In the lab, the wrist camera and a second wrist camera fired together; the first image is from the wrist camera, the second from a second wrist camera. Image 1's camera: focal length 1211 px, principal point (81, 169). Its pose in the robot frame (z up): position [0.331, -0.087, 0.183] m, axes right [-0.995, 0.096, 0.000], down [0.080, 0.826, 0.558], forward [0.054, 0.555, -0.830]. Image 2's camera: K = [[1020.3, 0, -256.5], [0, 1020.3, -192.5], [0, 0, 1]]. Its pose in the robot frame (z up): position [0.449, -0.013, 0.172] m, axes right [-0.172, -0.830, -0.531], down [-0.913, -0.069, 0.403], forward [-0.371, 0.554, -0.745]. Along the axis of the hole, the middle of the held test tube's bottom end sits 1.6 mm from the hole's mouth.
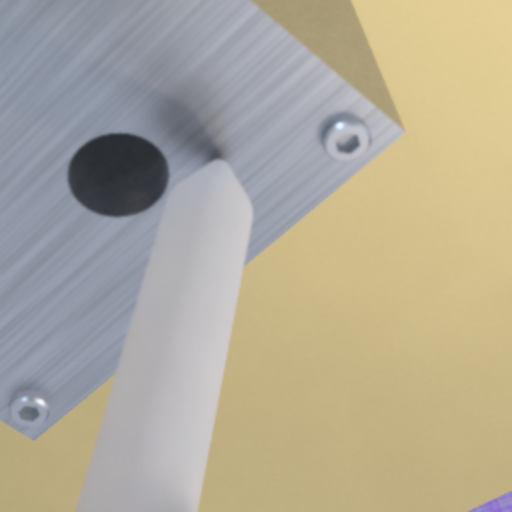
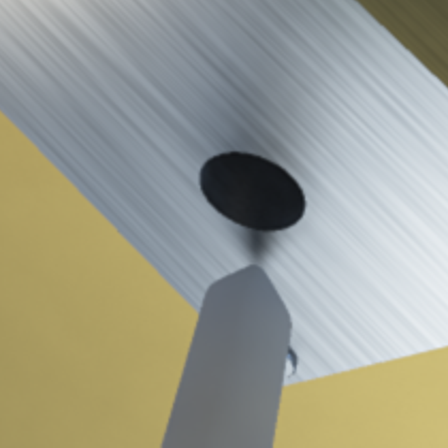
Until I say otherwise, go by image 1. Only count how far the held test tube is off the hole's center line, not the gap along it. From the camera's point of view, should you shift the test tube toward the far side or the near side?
The far side
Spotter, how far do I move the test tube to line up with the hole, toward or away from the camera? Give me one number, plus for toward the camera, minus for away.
-0.6 mm
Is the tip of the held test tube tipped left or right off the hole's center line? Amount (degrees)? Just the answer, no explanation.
right, 13°
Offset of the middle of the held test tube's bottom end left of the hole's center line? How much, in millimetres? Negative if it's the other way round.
-13.2
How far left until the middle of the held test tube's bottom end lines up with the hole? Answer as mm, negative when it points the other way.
13.2
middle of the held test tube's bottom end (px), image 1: (219, 168)
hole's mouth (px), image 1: (118, 176)
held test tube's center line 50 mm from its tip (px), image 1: (151, 451)
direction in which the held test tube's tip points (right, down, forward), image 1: [0.22, -0.54, 0.81]
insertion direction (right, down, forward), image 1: [0.00, -0.56, 0.83]
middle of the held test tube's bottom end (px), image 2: (256, 273)
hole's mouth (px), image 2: (251, 191)
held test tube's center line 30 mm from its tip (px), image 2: (223, 416)
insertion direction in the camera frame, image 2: [0.53, -0.40, 0.75]
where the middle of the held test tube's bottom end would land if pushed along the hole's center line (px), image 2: (257, 264)
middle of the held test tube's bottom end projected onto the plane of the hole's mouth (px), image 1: (218, 161)
